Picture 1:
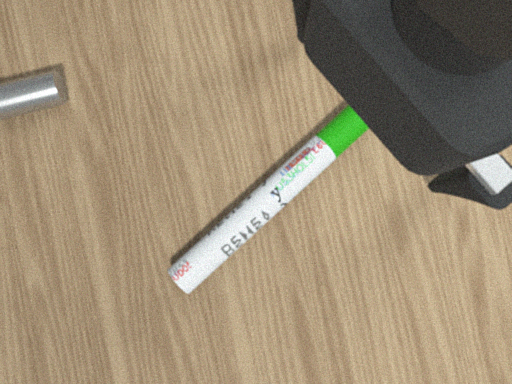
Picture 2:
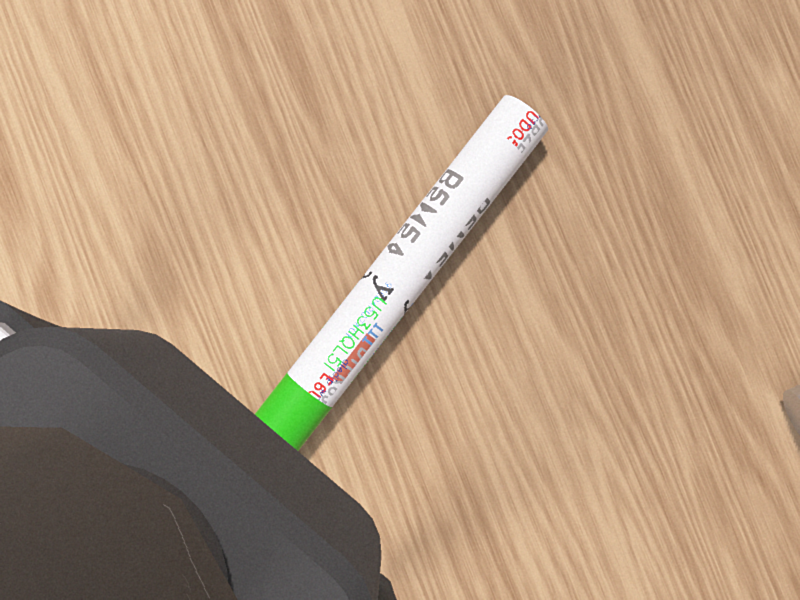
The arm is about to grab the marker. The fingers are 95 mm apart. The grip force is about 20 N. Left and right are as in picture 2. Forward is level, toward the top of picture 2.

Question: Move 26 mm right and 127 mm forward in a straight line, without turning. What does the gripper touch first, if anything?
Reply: The marker
